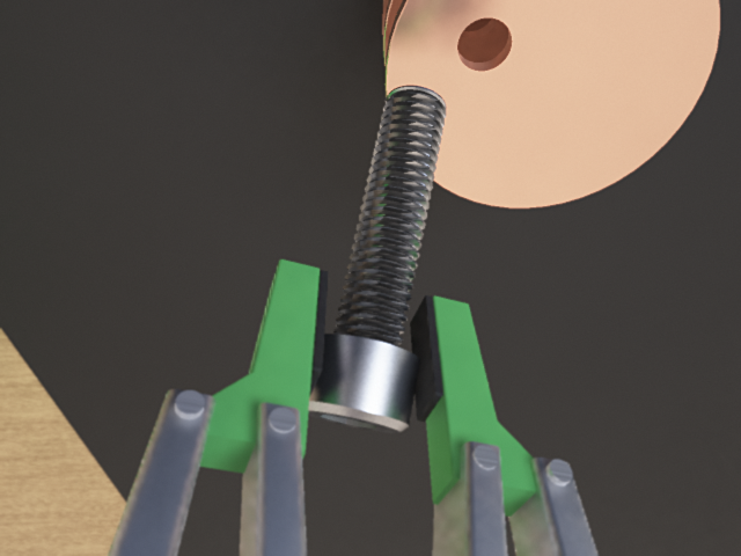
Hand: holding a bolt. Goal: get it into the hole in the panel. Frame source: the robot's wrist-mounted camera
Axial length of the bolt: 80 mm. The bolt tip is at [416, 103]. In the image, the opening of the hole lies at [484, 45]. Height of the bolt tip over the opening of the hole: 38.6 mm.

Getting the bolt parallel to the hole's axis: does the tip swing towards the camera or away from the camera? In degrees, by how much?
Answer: away, 24.1°
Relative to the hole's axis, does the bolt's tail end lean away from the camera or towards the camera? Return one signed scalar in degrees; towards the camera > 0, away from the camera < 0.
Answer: -24.1
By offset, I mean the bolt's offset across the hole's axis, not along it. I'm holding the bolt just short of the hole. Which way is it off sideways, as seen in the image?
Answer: Left.
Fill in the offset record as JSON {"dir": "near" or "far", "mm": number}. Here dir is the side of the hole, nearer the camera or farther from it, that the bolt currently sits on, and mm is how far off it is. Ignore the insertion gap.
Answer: {"dir": "near", "mm": 8.1}
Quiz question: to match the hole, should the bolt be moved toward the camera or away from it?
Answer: Away from it
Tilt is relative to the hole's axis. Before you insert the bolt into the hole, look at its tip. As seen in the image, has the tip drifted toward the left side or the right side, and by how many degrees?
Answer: The right side, 19.5 degrees
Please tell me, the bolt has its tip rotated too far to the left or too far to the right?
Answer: Too far to the right.
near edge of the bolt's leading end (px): [406, 85]
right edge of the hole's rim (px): [511, 37]
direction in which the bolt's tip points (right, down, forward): [0.20, -0.93, 0.31]
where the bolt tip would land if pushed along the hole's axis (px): [408, 41]
